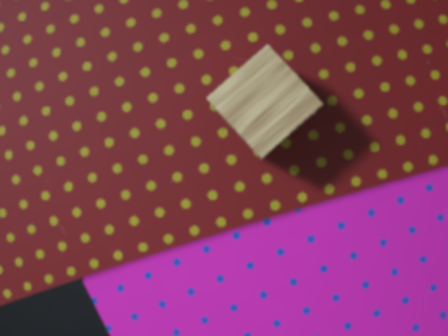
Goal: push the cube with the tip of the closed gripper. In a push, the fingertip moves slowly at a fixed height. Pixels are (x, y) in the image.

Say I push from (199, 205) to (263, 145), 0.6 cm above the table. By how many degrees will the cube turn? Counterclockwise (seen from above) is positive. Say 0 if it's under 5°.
32
